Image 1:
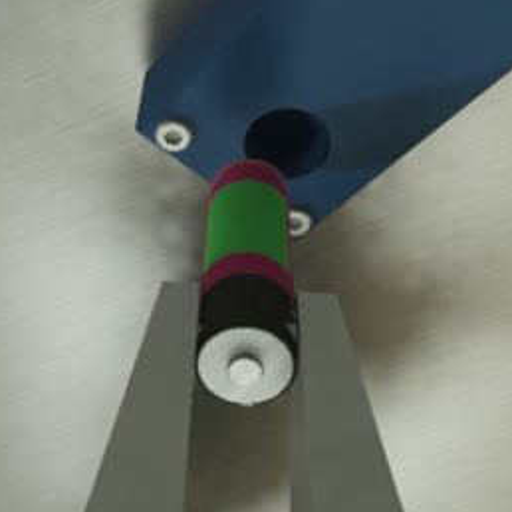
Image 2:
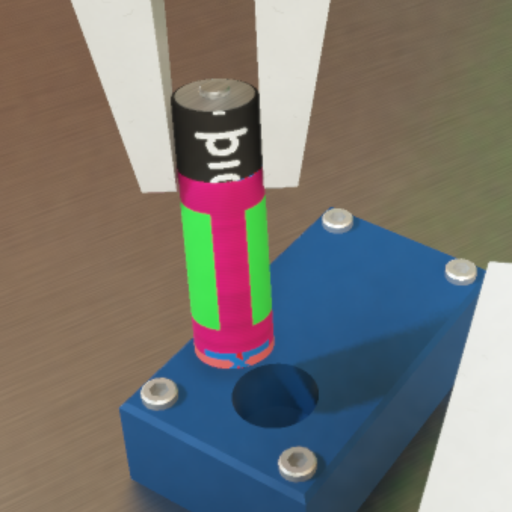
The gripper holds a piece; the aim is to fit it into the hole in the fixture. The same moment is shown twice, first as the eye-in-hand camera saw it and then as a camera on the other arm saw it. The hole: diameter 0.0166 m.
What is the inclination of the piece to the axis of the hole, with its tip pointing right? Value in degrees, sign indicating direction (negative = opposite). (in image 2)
0

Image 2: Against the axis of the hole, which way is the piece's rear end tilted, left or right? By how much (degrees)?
0 degrees
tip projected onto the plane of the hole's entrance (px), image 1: (250, 146)
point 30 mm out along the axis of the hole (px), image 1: (289, 249)
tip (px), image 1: (249, 193)
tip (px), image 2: (234, 346)

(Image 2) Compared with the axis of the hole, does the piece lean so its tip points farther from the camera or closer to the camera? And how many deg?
closer, 10 degrees

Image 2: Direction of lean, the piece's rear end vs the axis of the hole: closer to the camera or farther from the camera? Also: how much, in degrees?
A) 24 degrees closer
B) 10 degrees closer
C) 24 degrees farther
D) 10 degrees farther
D
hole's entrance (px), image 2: (275, 395)
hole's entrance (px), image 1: (286, 144)

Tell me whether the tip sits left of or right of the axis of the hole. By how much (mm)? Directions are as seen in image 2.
left, 7.0 mm

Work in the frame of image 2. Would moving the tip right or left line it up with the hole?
right
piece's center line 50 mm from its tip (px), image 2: (214, 94)
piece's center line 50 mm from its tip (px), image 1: (245, 366)
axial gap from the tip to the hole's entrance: 14.6 mm

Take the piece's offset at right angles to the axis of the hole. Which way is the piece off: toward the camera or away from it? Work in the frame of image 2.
Toward the camera, 0.7 mm.
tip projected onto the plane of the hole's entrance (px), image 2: (238, 401)
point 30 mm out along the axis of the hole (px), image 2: (270, 278)

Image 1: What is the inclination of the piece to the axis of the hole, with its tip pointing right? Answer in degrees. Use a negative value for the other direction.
0
